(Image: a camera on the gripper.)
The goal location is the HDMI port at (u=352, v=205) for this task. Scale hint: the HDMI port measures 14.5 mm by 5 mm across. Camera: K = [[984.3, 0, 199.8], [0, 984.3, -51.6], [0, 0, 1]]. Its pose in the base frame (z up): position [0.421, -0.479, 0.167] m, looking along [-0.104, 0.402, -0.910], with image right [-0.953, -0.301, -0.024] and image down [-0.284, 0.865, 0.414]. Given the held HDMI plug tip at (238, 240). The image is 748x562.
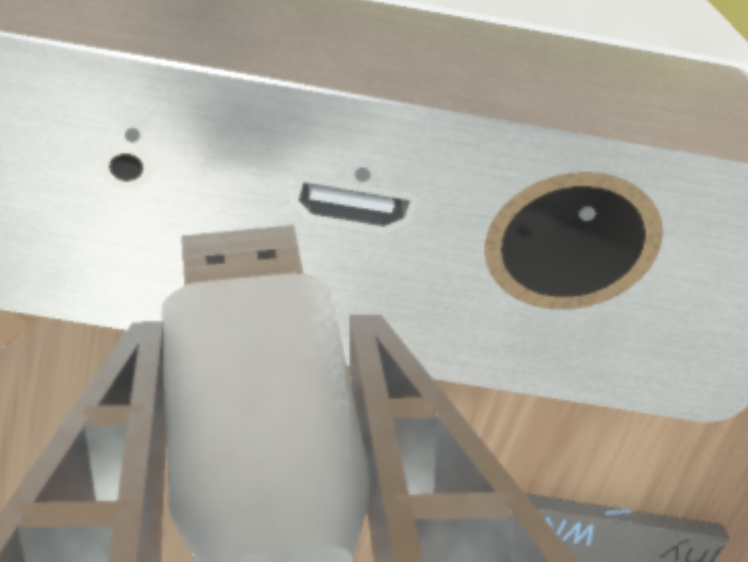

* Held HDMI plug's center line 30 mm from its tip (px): (269, 484)
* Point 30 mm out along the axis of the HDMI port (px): (385, 392)
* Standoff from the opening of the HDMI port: 9 mm
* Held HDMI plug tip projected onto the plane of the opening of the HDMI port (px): (237, 195)
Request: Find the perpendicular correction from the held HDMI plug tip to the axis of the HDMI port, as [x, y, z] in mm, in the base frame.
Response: [-15.0, -3.3, 0.0]
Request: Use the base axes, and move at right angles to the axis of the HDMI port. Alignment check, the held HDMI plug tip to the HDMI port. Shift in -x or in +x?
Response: -x
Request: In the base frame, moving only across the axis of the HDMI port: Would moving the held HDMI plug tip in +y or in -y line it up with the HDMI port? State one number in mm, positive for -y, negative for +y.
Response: 3
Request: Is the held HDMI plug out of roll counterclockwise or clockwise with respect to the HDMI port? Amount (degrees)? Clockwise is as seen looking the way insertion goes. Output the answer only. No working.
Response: Counterclockwise, 14.4 degrees
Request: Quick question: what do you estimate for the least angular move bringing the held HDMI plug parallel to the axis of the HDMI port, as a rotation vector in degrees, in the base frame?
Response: [7, 8, 0]
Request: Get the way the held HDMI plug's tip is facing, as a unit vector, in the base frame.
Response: [0.14, -0.13, -0.98]
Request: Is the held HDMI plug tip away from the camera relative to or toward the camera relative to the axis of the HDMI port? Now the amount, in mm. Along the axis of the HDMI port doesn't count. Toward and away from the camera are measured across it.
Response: Toward, 3 mm
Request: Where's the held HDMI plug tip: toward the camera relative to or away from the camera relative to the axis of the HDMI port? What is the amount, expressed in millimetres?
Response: Toward, 3 mm
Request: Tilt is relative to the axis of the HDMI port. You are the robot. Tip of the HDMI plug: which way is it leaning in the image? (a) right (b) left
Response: b
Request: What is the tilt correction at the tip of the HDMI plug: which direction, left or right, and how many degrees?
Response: Right, 4.2°
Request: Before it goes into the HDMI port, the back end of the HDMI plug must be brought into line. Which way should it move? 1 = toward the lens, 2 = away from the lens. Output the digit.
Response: 1
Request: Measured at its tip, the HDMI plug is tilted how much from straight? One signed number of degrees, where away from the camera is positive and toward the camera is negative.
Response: -10.1°
